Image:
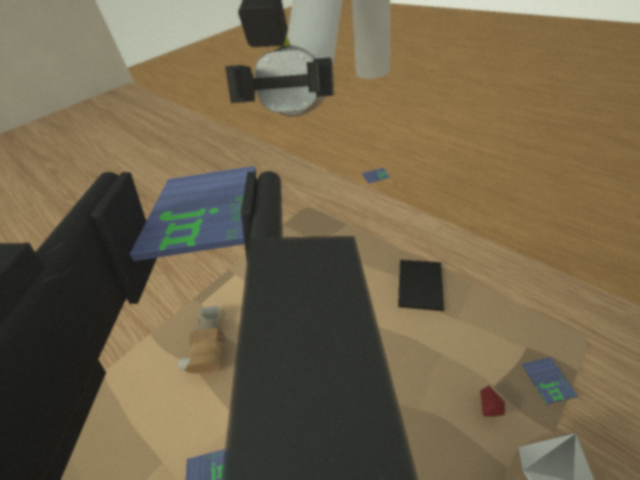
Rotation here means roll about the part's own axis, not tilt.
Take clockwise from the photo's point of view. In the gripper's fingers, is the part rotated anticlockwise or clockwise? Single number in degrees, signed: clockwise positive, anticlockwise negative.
-9

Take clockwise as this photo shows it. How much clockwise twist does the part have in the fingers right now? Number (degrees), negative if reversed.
-9

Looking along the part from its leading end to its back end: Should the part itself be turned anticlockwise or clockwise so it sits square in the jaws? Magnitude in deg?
9° anticlockwise

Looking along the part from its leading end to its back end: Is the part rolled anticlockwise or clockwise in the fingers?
Clockwise
